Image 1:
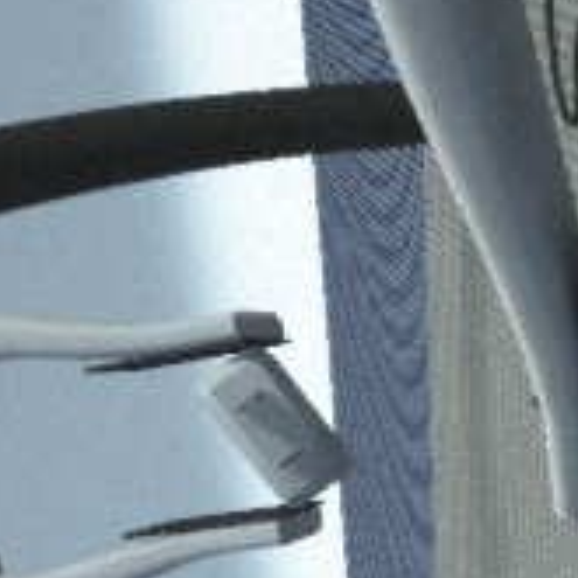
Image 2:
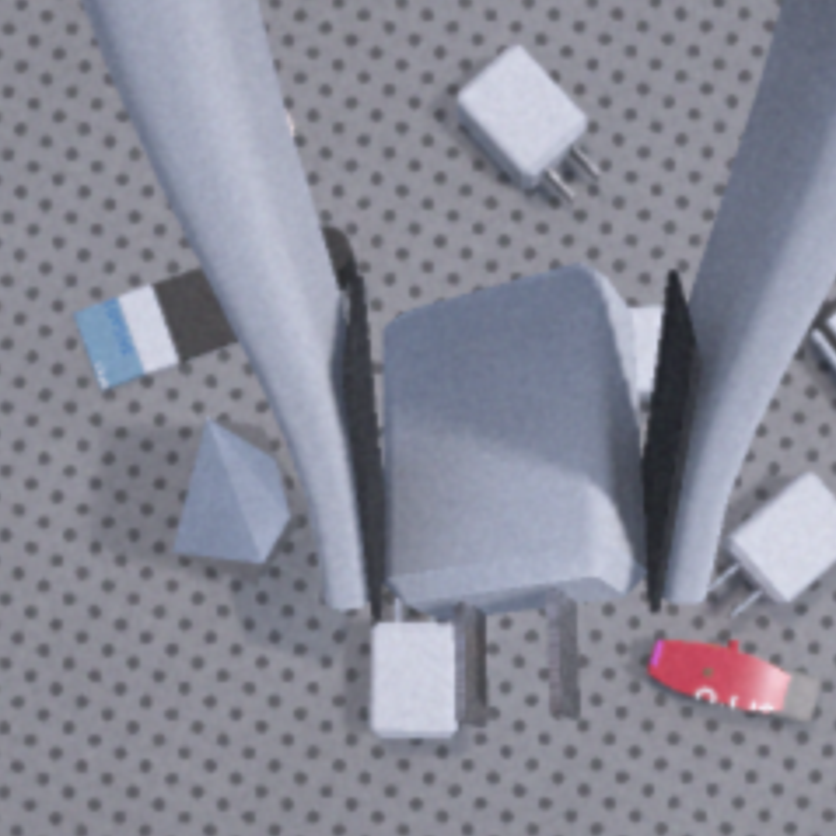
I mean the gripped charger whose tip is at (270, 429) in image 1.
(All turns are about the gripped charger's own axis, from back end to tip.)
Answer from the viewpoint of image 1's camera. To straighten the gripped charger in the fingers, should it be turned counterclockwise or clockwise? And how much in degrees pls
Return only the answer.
clockwise, 26 degrees
